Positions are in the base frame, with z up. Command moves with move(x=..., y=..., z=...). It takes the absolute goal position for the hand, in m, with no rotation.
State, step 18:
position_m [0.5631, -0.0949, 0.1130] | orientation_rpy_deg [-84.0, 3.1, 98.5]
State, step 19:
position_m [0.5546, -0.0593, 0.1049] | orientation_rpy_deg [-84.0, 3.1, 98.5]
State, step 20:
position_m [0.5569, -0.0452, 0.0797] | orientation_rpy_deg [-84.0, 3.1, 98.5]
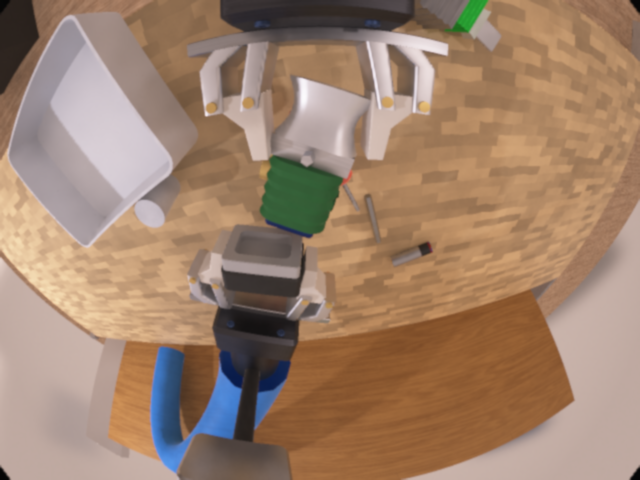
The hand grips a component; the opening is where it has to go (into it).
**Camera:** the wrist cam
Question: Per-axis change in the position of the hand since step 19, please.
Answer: [0.0023, 0.0141, -0.0252]
